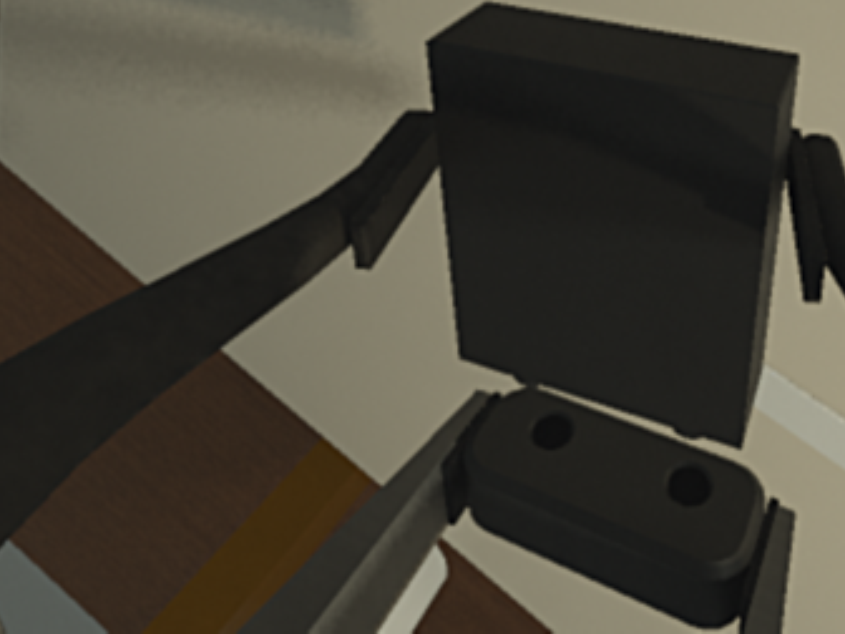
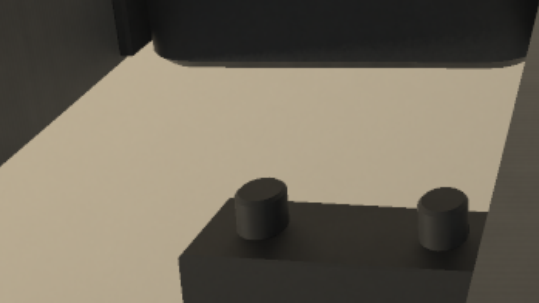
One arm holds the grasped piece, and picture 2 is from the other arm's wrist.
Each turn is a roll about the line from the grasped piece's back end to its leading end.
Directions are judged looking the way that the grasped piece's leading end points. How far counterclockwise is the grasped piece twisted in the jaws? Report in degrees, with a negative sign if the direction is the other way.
-14
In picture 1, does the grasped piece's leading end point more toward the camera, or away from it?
away
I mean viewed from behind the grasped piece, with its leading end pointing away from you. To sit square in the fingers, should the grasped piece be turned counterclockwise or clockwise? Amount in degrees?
counterclockwise, 14 deg
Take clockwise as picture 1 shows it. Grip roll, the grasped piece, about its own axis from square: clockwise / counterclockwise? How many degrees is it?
clockwise, 14 deg
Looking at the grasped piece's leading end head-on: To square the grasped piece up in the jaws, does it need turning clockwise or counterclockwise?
clockwise
